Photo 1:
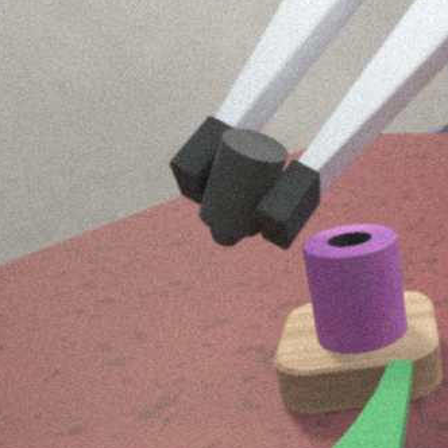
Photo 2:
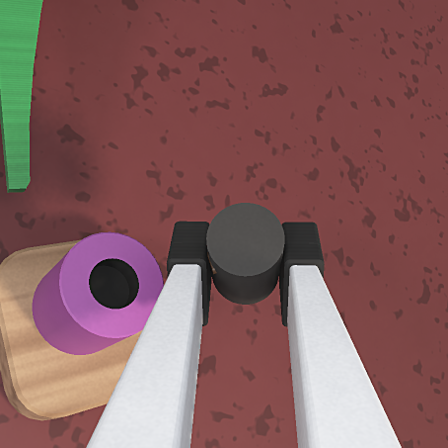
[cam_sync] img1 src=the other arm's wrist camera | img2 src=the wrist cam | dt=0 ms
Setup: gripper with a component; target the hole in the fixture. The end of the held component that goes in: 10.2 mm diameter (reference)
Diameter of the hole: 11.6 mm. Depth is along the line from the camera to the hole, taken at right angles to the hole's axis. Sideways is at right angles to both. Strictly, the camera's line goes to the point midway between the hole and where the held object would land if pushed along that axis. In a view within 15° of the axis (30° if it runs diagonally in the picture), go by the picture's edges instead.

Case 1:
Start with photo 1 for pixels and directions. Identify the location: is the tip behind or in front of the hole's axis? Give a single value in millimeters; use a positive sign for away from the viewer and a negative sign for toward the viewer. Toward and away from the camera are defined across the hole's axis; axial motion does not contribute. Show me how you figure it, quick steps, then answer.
Photo 1: tip at (224, 239), hole at (349, 239)
Photo 2: tip at (245, 279), hole at (114, 283)
Let g be the gap along the axis, d the offset away from photo 1's camera, and s the offset to the right in photo 1
s ≈ -31.0 mm
In photo 1 it looks 4.4 mm out along the axis: 0.95 g + 0.32 d + 0.03 s = 4.4
In photo 2 it looks 17.9 mm across the axis (down is positive): 0.97 d - 0.22 s = 17.9
Solving: g = 1.8 mm, d = 11.4 mm
So: 11.4
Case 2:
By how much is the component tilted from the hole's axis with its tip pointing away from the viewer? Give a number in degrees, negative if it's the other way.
16
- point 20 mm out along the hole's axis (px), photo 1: (338, 163)
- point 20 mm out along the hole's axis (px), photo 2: (148, 259)
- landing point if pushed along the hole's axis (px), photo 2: (241, 281)
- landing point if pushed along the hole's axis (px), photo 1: (225, 246)
